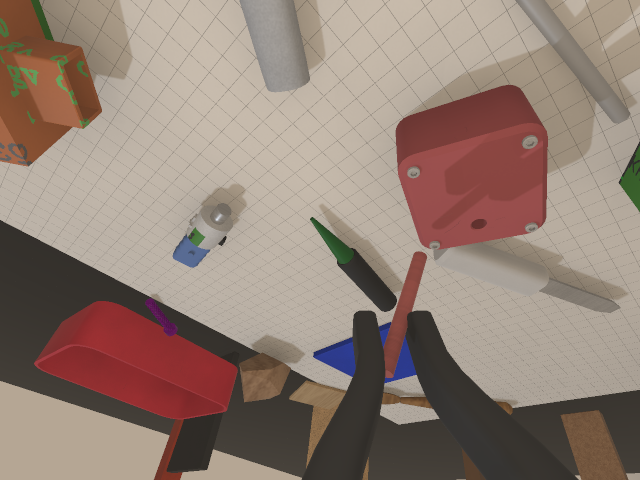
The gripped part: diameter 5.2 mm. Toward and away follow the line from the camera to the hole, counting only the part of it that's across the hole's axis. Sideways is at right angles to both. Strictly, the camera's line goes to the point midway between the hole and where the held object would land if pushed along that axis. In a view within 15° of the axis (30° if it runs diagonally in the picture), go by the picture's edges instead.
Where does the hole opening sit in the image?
(479, 224)
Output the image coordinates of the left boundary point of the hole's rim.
(471, 226)
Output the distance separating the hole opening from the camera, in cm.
14.8 cm
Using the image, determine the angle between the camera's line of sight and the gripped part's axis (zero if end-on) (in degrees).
48°
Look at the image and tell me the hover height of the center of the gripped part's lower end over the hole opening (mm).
11.1 mm
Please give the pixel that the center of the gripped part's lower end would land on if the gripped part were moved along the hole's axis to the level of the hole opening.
(418, 235)
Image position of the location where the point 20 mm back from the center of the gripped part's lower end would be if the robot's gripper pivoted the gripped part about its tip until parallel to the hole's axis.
(424, 300)
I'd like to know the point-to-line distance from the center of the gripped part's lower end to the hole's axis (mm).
22.7 mm
